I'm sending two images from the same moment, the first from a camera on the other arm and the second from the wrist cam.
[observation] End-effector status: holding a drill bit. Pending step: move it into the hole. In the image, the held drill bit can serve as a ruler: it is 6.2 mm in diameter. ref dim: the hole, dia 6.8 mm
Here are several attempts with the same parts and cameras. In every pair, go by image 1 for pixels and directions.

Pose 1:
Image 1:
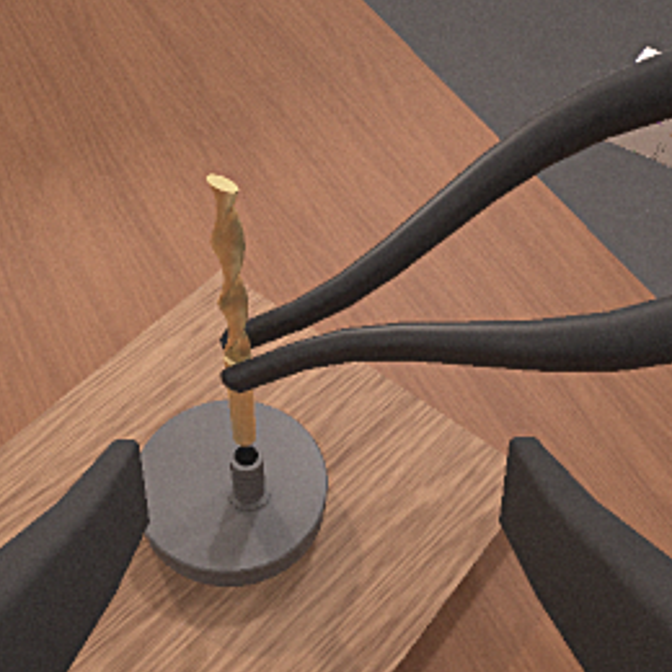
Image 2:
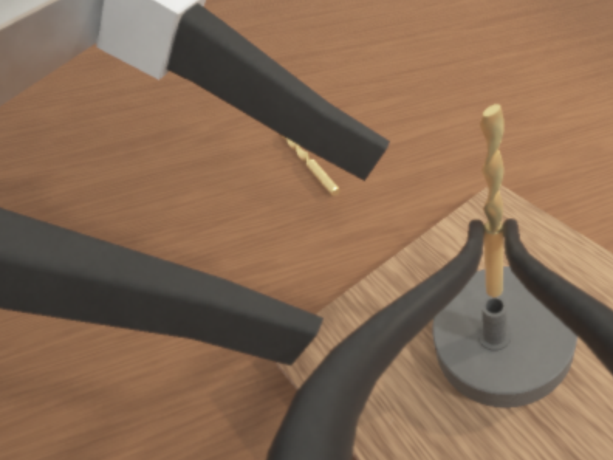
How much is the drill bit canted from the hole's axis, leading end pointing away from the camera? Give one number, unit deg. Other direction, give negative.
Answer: 0.0
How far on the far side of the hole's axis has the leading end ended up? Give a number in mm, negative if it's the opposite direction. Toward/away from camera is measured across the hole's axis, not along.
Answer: 0.0
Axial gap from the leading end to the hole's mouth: 9.6 mm

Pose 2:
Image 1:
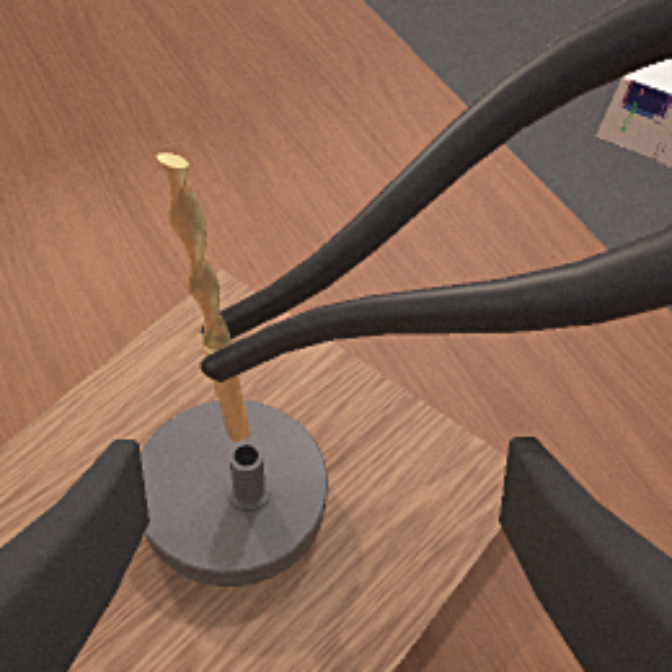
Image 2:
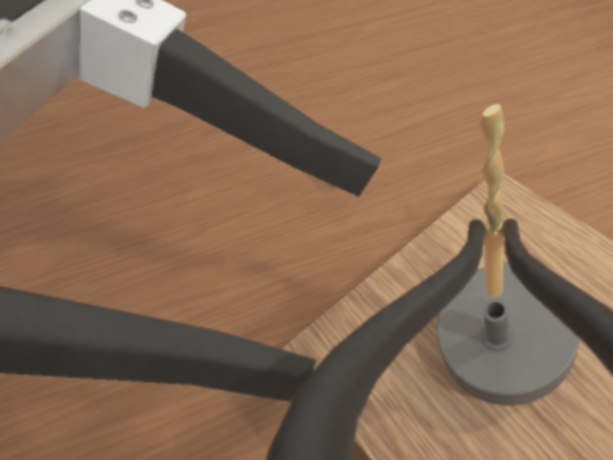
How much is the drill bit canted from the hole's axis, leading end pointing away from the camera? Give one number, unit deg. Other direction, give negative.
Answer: -2.8
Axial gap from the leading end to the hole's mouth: 11.7 mm

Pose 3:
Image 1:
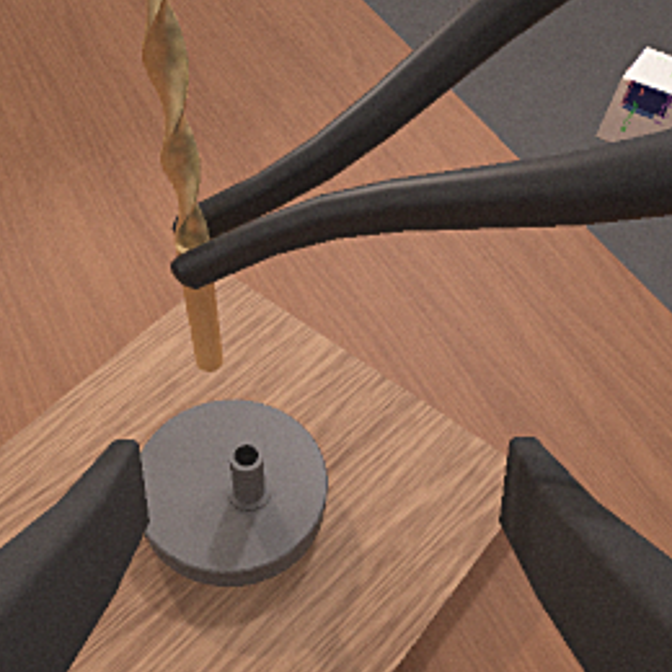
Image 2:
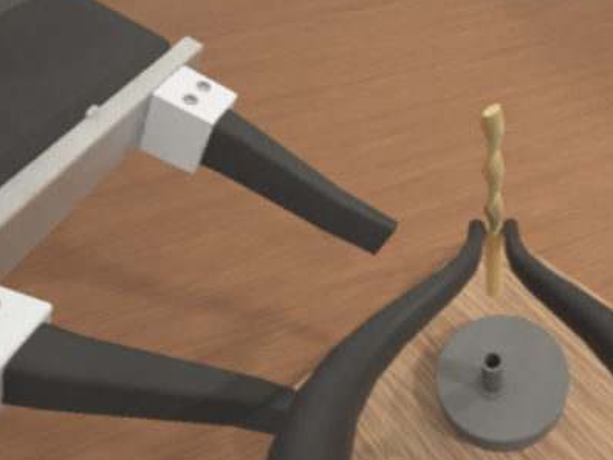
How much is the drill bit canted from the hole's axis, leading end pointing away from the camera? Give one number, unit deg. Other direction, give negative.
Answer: 0.0
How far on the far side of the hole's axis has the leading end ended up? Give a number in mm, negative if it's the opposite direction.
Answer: 1.7
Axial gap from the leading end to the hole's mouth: 40.0 mm

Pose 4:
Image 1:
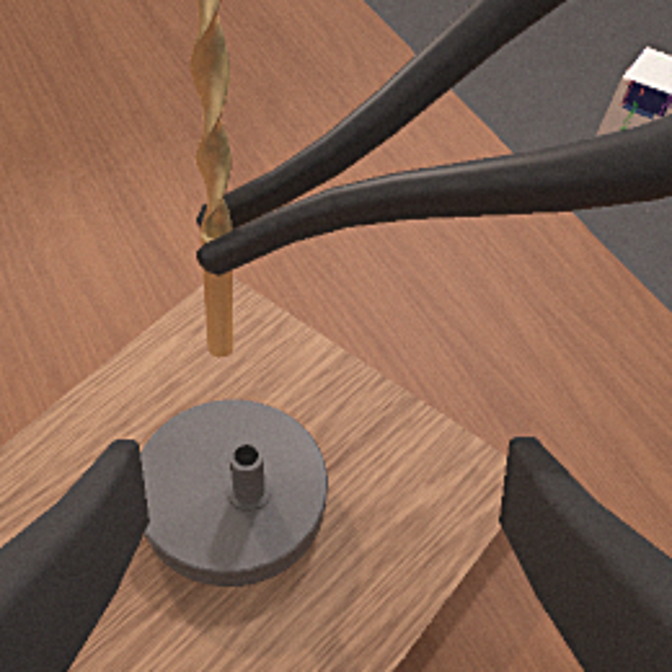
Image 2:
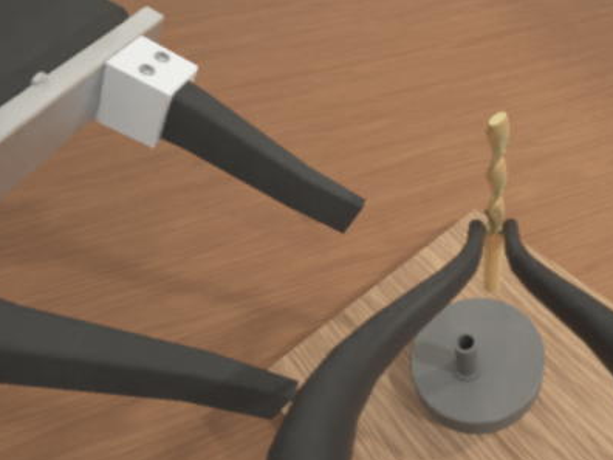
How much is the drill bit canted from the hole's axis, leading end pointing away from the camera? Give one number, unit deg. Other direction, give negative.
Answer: -1.1
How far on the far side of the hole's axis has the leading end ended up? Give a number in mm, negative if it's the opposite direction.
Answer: 10.9
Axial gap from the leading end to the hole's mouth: 32.8 mm

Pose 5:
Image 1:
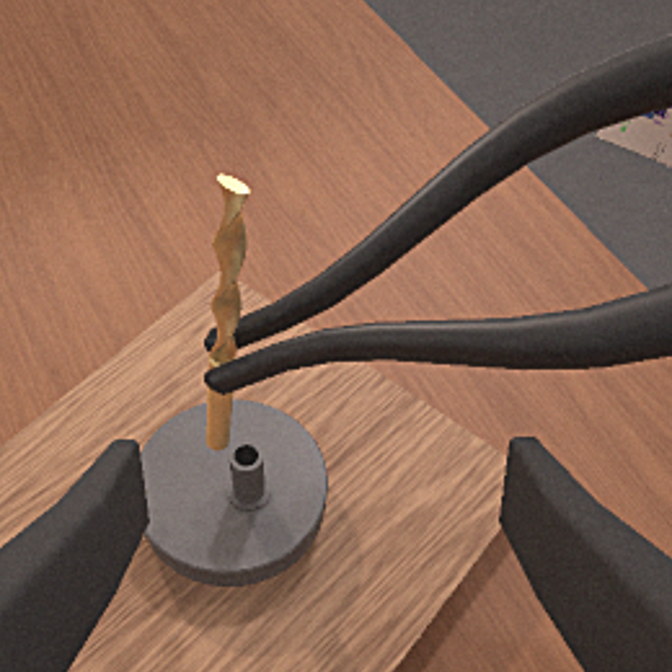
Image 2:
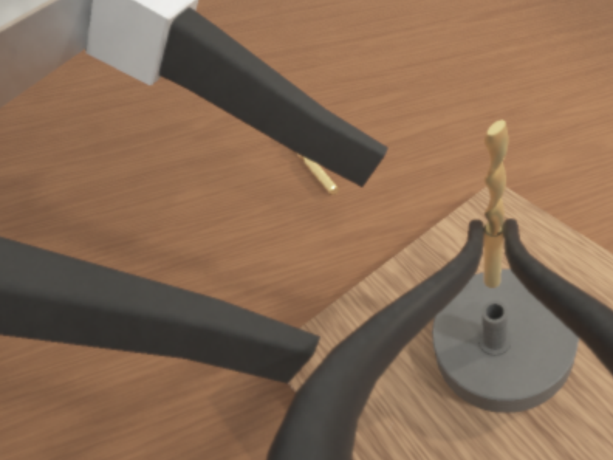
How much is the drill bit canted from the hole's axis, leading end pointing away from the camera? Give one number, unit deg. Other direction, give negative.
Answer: -0.7
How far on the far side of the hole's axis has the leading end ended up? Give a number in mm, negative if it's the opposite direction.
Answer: -0.1
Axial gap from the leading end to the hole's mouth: 9.1 mm
